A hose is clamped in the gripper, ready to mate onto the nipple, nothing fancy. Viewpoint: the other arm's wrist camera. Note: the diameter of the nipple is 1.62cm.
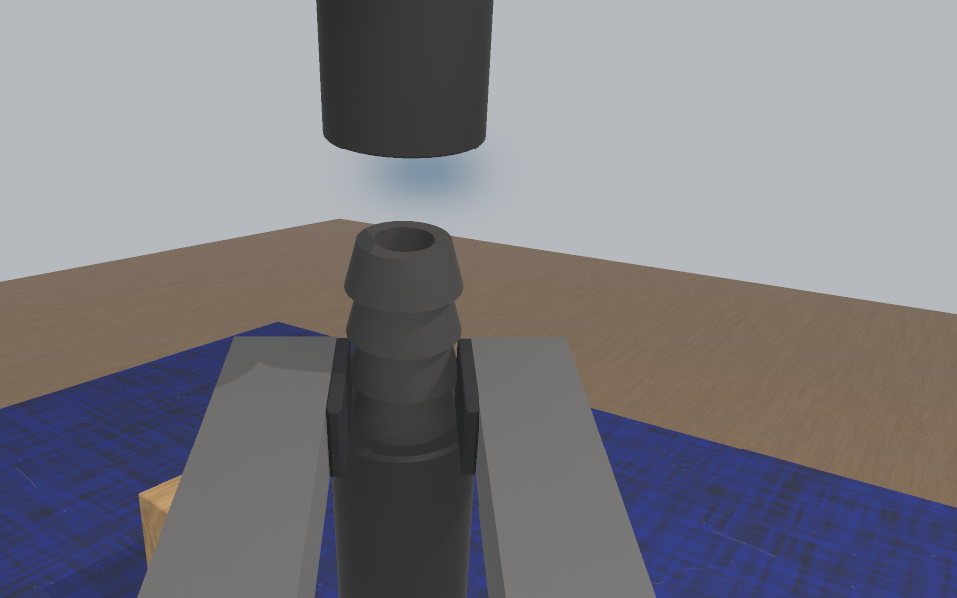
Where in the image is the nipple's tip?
(404, 239)
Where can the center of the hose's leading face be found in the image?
(405, 134)
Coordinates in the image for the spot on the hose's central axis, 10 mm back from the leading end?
(405, 50)
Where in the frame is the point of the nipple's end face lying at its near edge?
(404, 259)
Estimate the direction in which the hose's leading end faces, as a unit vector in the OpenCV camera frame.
[-0.05, 0.88, 0.47]
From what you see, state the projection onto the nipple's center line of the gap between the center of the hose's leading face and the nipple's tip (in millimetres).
14.1 mm
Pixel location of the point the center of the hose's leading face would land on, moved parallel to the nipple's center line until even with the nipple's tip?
(405, 239)
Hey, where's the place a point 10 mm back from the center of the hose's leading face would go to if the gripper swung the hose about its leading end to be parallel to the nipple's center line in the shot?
(405, 50)
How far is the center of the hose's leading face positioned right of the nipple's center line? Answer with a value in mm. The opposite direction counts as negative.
0.1
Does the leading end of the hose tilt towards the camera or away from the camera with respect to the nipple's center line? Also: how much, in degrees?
0°
